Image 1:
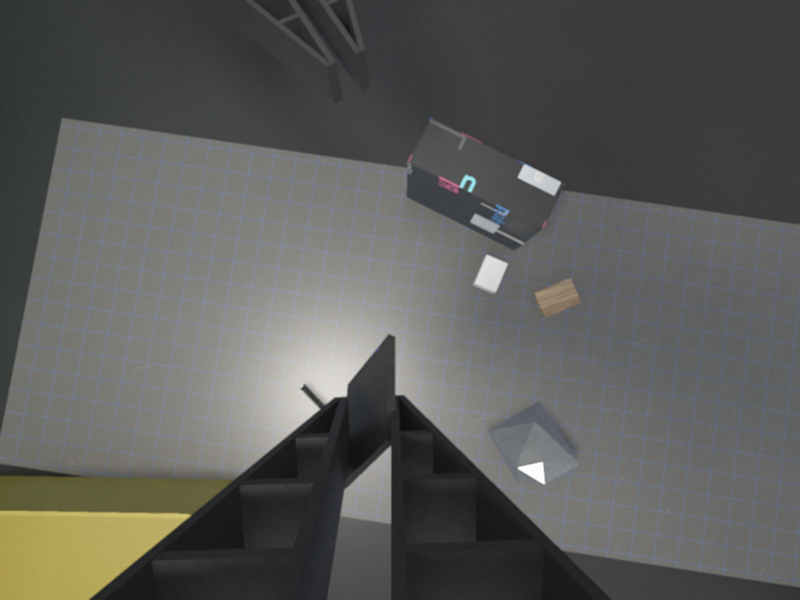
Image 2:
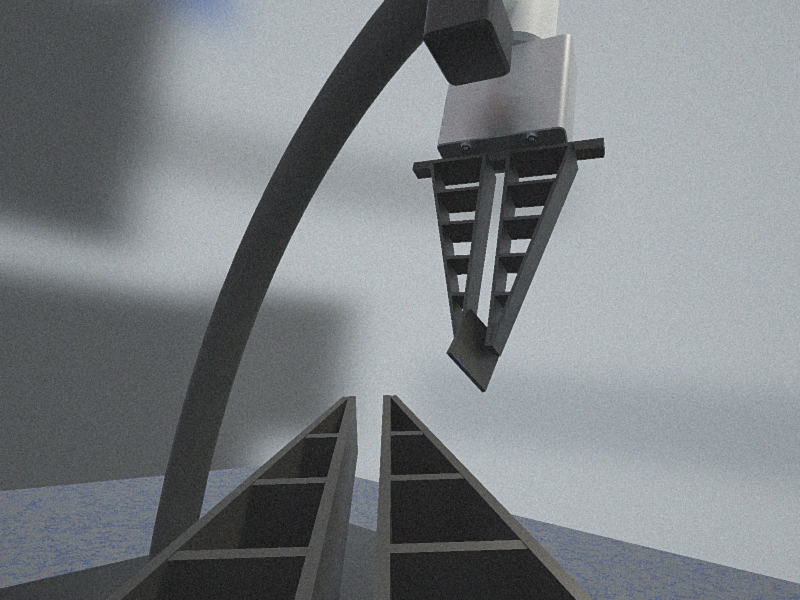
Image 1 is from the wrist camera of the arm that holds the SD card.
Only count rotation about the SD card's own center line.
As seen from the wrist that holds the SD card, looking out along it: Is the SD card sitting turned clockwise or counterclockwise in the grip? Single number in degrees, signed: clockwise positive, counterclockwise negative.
31
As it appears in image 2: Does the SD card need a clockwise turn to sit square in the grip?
Yes
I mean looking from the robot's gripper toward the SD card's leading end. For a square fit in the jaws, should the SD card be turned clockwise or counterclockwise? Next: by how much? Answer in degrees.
Counterclockwise, 31°
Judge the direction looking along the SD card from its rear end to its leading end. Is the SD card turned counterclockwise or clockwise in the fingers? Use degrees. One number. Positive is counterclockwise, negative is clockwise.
-31
